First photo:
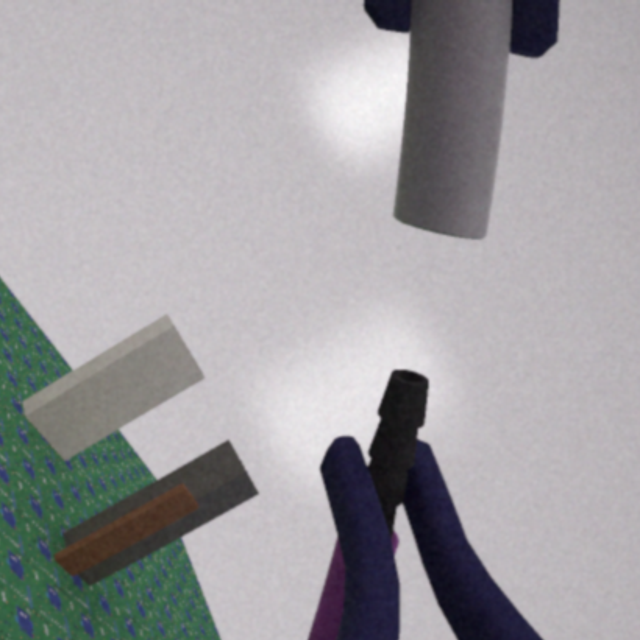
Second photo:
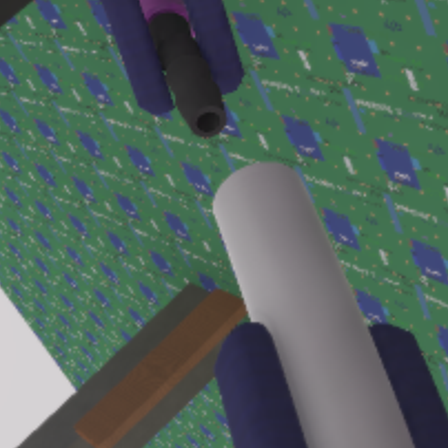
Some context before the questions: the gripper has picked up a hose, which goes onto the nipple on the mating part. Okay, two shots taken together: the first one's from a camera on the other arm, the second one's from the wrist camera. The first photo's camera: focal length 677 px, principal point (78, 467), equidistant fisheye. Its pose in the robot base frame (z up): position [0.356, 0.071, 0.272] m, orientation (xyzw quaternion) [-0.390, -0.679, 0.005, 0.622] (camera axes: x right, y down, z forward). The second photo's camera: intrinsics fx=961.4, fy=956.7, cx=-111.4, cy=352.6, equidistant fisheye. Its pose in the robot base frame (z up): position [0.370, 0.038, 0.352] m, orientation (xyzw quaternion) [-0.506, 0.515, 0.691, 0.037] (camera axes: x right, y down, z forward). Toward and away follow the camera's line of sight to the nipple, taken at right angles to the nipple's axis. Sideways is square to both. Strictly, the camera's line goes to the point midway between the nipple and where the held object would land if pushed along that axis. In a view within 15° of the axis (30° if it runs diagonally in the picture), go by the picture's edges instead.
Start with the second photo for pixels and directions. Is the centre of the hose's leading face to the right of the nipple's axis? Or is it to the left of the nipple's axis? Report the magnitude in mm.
Right, 2.1 mm

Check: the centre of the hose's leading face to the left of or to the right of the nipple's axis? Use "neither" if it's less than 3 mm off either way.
neither

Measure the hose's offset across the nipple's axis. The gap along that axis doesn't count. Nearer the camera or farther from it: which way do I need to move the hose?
Farther from it.

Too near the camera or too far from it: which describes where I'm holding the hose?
Too near the camera.
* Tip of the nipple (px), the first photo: (410, 377)
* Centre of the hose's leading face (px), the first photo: (439, 227)
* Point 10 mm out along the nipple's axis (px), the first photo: (425, 302)
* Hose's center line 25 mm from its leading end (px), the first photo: (461, 9)
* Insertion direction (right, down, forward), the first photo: [0.00, 0.85, 0.52]
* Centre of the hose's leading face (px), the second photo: (258, 197)
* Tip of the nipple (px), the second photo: (208, 122)
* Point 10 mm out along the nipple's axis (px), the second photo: (227, 168)
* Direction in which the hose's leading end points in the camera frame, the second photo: [0.00, -0.76, 0.66]
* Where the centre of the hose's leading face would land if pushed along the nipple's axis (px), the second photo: (215, 99)
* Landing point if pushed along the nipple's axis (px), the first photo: (409, 387)
